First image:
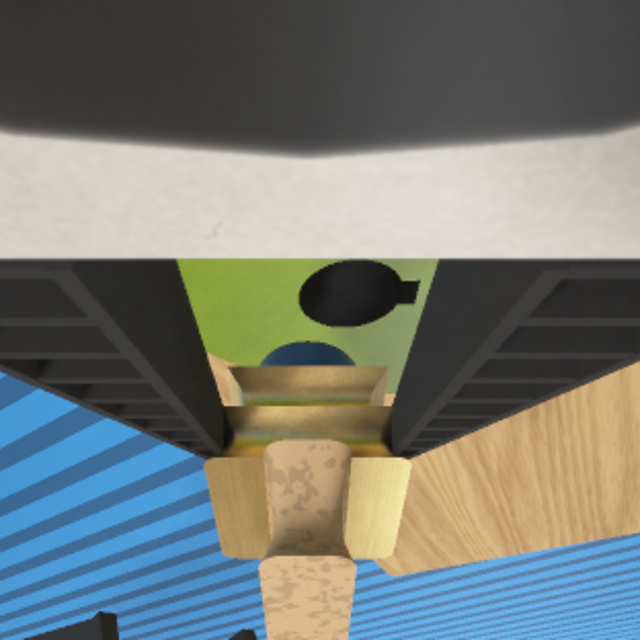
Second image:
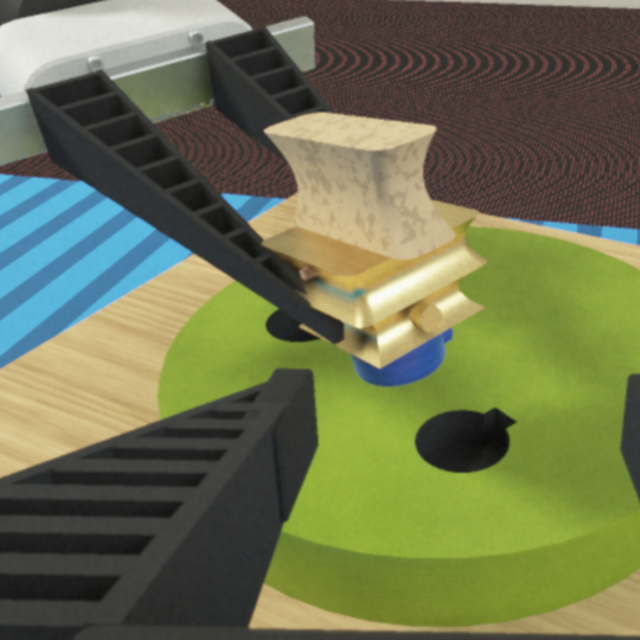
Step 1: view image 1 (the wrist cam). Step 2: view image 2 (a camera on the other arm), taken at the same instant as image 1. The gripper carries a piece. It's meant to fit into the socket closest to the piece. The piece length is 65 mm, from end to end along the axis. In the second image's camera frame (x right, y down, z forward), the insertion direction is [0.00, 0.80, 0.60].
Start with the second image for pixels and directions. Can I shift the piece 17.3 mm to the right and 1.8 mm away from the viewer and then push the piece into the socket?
Not yet. Swing the piece's rear end 9° to the right and 4° toward the viewer, pivoting on its tip. Then make that move, and push it straight in.
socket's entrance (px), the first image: (350, 295)
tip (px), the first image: (307, 375)
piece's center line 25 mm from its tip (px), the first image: (307, 457)
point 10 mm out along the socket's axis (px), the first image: (354, 325)
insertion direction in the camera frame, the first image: [-0.08, -0.91, 0.40]
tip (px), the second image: (401, 361)
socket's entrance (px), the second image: (462, 439)
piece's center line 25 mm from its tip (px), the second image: (381, 281)
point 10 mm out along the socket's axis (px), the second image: (462, 414)
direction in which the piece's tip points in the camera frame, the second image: [0.17, 0.83, 0.54]
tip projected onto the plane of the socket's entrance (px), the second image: (406, 445)
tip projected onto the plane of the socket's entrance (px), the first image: (298, 275)
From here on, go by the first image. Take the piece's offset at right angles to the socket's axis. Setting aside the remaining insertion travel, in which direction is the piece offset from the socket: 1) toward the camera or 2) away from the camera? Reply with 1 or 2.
1
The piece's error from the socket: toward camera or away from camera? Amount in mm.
Toward camera, 10.9 mm.
